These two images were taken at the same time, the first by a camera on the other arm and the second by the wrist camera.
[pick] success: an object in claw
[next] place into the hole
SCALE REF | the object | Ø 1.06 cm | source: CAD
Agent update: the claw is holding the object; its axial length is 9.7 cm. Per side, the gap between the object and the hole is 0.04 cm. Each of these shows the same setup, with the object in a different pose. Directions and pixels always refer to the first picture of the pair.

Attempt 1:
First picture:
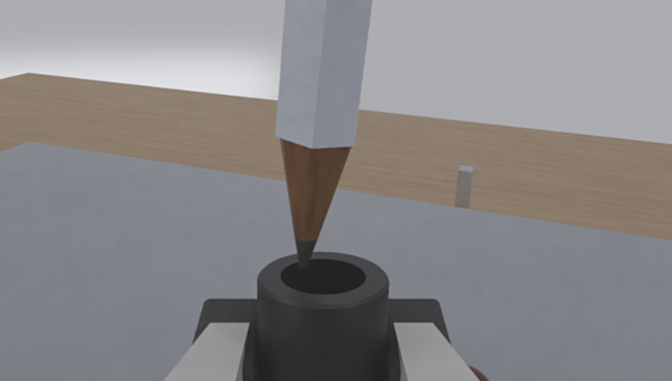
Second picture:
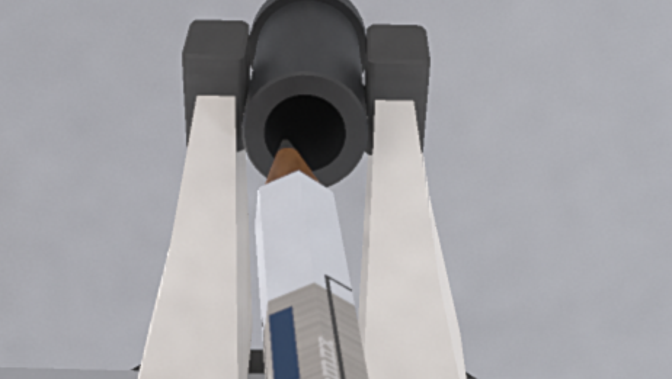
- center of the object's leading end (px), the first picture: [303, 266]
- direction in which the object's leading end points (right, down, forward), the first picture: [-0.10, 0.92, 0.39]

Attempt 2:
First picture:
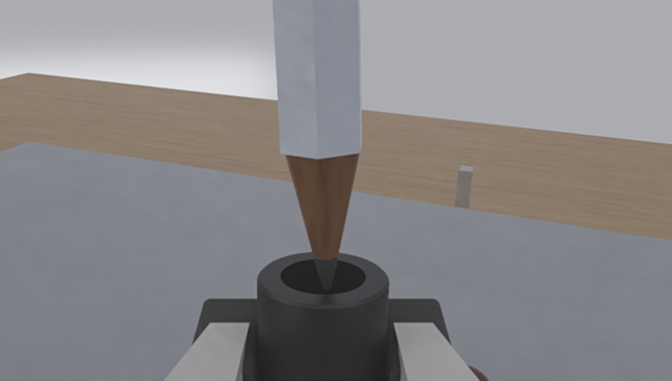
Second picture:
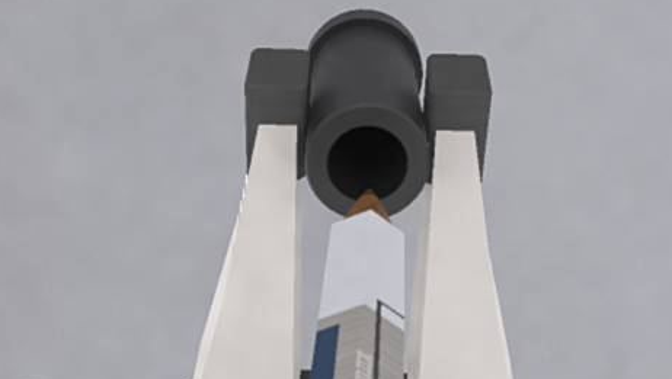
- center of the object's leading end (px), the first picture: [326, 287]
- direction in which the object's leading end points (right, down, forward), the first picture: [0.03, 0.96, 0.29]

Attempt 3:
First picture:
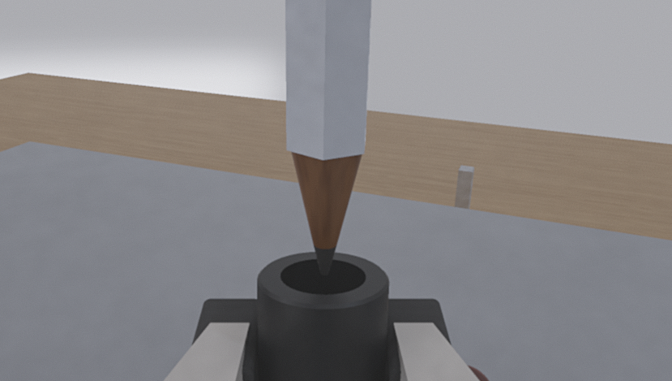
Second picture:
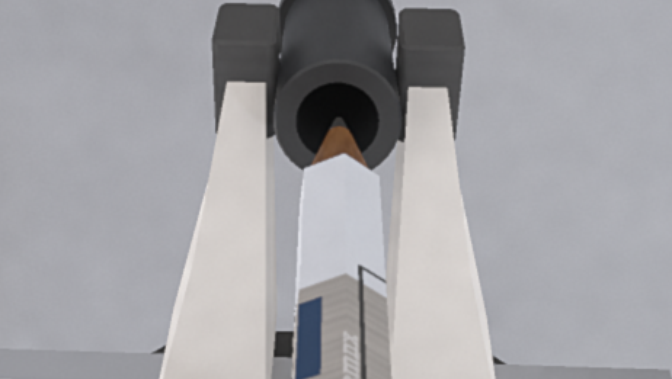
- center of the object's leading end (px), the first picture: [324, 273]
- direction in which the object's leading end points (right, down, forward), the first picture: [-0.01, 0.91, 0.40]

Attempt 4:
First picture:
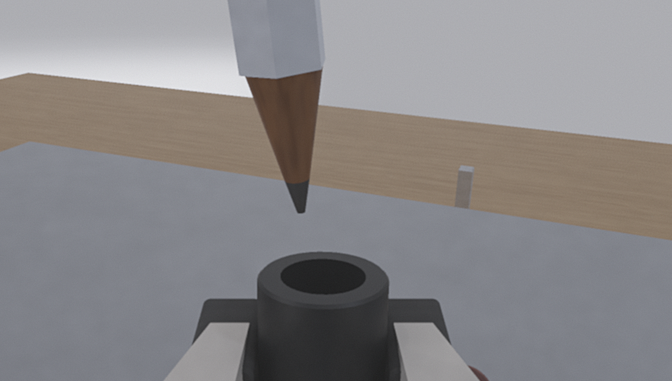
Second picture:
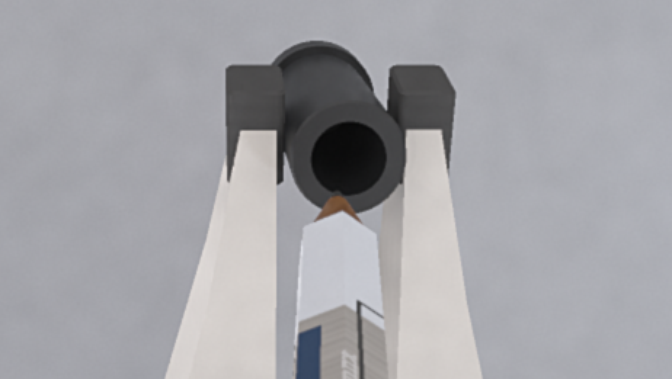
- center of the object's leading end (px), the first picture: [301, 211]
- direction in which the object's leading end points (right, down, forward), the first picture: [0.10, 0.91, 0.39]
